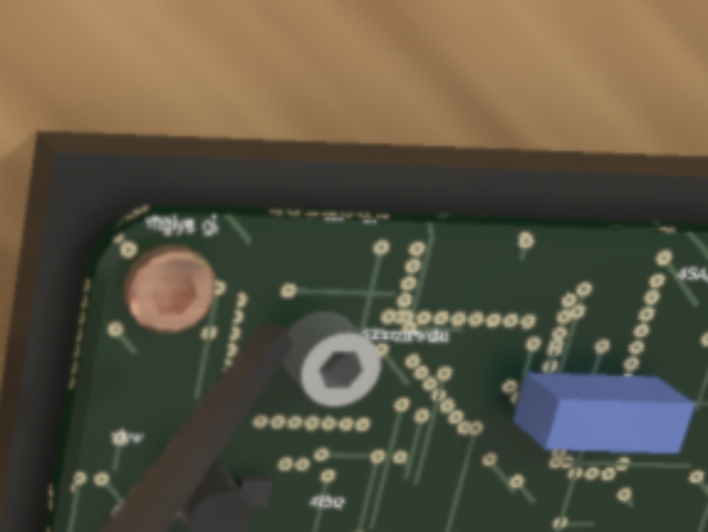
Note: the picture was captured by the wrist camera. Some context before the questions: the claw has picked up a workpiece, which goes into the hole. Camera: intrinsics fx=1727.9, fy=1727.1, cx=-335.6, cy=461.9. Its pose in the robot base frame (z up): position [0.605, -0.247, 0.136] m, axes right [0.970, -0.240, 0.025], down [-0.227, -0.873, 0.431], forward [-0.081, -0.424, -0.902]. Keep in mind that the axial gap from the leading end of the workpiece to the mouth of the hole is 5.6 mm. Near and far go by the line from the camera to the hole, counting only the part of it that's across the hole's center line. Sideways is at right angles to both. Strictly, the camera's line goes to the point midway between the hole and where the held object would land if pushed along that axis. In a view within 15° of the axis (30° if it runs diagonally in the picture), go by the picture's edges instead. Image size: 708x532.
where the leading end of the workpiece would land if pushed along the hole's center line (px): x=246, y=313
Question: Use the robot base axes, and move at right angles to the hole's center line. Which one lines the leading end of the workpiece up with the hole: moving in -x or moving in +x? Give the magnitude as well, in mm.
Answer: 7 mm +x
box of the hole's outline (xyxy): [319, 351, 362, 388]
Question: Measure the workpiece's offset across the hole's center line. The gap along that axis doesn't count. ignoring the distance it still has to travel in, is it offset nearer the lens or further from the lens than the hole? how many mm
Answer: nearer the lens, 9 mm
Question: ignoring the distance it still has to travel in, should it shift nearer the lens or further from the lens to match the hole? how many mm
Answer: further from the lens, 9 mm
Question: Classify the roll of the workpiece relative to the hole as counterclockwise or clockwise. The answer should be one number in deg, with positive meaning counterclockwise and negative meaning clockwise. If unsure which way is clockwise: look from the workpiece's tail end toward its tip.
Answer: 2
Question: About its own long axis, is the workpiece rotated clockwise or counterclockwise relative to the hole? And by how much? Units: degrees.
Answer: 2 degrees counterclockwise
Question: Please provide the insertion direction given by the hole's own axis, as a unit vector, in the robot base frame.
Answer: [0.00, 0.00, -1.00]
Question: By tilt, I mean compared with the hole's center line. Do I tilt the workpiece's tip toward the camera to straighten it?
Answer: Yes.
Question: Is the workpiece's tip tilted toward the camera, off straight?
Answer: No.
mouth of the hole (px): x=341, y=369
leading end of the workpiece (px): x=271, y=341
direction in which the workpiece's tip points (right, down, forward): [0.48, -0.32, 0.82]
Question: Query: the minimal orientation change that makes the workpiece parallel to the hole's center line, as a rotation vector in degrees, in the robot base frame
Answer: [11, 28, 0]
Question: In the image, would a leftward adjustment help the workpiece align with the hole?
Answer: No
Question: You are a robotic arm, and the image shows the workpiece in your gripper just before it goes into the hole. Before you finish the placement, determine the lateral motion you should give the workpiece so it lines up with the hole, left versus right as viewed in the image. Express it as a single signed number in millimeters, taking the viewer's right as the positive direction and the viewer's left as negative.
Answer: +2 mm
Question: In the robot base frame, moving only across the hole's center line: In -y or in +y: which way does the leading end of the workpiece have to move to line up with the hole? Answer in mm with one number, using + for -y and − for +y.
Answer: 6
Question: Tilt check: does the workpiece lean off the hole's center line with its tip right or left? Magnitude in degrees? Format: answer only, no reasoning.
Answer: 17 degrees right
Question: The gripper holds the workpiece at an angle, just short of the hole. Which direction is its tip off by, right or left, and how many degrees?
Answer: Right, 17 degrees
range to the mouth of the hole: 14.1 cm
